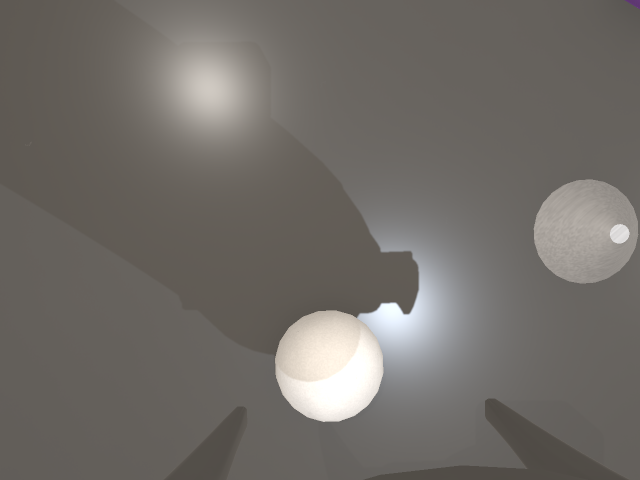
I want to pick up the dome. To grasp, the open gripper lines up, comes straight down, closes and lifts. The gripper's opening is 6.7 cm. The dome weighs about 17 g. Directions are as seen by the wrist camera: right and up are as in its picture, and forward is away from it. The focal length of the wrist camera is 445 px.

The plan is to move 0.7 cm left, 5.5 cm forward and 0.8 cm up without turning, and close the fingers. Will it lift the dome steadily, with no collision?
No.
